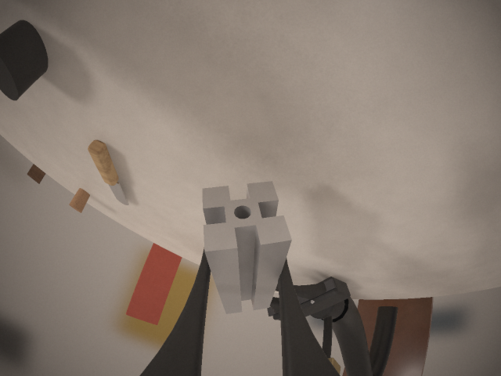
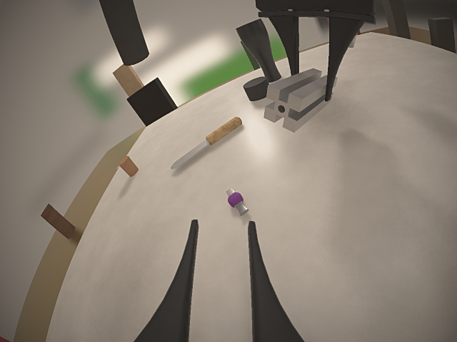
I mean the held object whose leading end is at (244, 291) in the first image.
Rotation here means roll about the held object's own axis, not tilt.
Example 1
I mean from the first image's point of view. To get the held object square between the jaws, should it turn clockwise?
Yes
